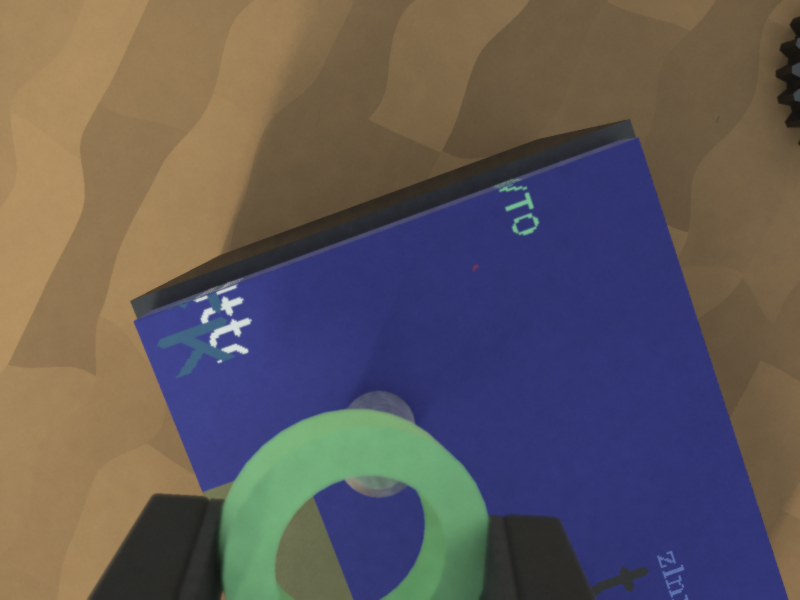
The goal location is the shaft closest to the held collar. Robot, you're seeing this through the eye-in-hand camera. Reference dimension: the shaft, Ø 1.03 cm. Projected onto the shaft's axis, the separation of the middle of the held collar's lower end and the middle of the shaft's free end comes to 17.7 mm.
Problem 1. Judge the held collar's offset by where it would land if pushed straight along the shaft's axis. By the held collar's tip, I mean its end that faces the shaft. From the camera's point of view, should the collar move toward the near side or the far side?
Toward the near side.
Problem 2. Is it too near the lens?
No
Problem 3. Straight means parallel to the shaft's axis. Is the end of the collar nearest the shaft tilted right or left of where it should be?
left
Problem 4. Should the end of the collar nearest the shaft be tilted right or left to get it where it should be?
right
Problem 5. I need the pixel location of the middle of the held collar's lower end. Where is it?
(346, 533)
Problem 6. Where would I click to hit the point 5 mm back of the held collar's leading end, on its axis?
(358, 553)
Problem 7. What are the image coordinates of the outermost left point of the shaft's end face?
(350, 460)
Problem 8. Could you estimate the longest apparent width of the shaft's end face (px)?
57 px
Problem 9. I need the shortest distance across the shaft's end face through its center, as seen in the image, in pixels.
55 px
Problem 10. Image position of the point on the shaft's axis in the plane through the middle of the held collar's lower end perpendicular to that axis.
(378, 513)
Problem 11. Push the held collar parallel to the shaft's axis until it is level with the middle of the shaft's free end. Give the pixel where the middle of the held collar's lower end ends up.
(351, 479)
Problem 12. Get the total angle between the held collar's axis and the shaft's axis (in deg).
15 degrees
